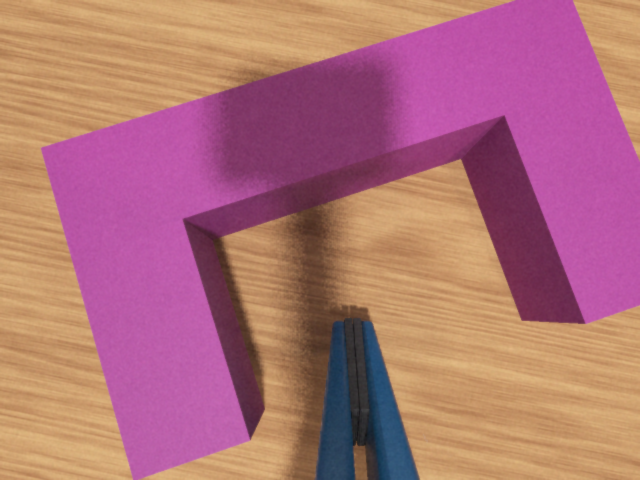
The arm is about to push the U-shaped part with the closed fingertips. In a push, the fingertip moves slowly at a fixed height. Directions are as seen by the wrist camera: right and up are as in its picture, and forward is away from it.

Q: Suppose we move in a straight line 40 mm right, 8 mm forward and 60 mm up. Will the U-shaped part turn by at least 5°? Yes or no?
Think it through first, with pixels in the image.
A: The push goes from (351, 335) to (497, 106).
In the image, it goes mostly up.
The center of mass is at (346, 198). Projected to the push's height, it's at (343, 207).
The push's line passes right of the center of mass.
Pushing up, right of the center of mass, turns it counterclockwise.
Answer: Yes

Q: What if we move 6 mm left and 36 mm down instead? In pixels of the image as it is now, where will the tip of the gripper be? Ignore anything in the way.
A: (326, 475)

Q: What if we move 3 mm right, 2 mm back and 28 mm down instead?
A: (364, 447)
